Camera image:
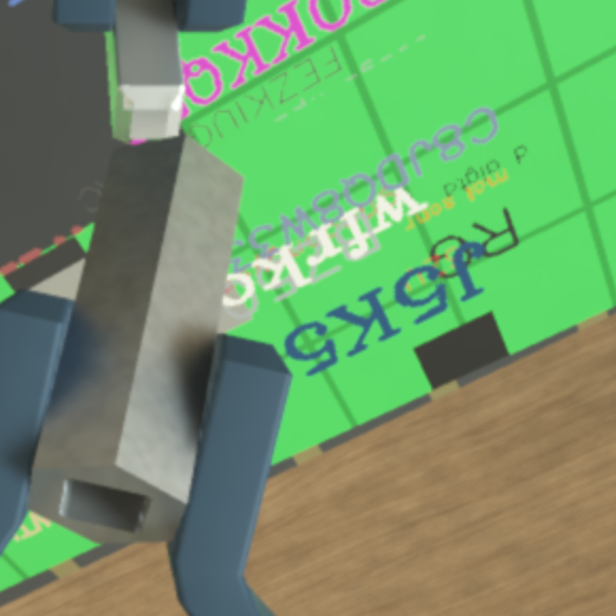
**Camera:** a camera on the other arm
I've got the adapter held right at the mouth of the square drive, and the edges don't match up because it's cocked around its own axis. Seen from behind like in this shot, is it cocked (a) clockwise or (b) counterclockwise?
a
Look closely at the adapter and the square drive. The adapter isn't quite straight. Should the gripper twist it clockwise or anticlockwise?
anticlockwise
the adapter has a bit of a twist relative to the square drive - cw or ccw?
cw
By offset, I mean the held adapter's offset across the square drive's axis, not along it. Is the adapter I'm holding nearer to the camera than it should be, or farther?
It's farther than it should be.
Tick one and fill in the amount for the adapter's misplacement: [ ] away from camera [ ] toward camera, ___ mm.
Away from camera, 2 mm
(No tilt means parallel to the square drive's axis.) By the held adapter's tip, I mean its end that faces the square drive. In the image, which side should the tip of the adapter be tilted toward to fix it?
Left
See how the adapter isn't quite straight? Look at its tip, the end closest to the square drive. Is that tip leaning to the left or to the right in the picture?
Right
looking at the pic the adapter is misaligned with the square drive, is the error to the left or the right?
to the right
